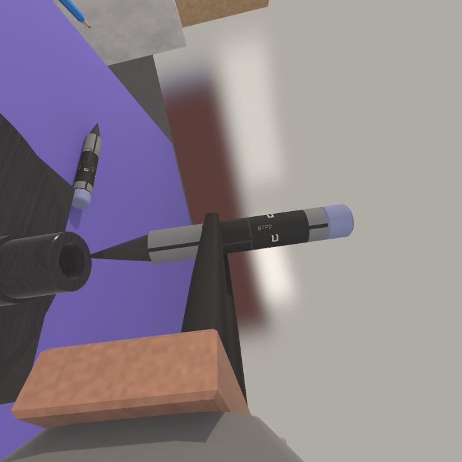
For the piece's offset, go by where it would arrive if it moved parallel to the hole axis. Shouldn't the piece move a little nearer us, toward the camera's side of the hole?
Yes
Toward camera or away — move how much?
1.9 mm toward the camera.
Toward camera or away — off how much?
1.9 mm away from the camera.
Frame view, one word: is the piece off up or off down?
up
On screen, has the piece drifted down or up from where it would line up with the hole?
Up
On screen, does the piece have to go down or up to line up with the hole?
Down
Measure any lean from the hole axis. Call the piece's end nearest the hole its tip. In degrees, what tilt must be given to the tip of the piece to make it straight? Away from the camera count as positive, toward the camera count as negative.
+5°
